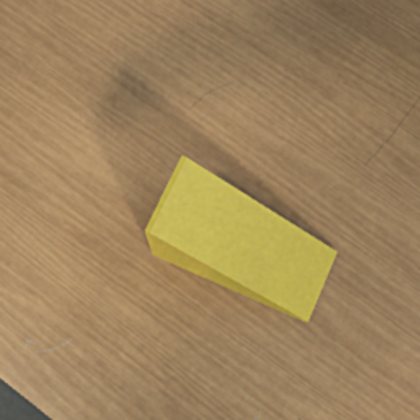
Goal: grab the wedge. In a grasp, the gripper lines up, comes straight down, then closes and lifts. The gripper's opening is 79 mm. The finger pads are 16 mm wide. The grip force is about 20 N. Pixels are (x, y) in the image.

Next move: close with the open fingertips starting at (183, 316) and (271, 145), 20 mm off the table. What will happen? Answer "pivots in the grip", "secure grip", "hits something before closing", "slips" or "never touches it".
secure grip
